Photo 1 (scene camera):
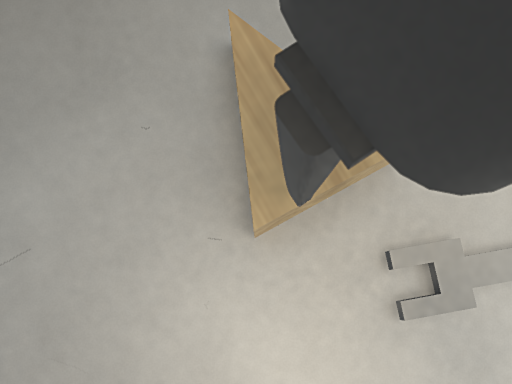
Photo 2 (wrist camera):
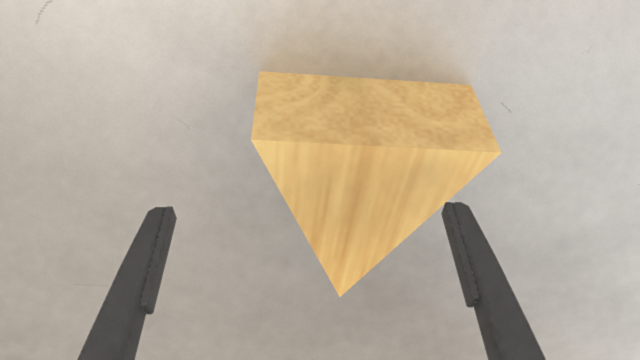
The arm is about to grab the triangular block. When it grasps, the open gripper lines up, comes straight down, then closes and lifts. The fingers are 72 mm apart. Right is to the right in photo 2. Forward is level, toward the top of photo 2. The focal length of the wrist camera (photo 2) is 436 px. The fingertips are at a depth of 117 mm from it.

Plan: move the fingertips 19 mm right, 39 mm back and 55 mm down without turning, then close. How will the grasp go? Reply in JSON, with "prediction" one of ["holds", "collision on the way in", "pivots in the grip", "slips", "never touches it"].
{"prediction": "holds"}

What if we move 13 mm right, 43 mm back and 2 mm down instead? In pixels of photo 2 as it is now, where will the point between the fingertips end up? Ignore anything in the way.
(350, 281)

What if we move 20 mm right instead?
(382, 207)

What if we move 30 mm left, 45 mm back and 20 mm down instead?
(231, 244)

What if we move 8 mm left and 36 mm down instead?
(283, 123)

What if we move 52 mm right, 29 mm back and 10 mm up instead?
(483, 291)

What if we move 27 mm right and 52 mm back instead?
(386, 298)
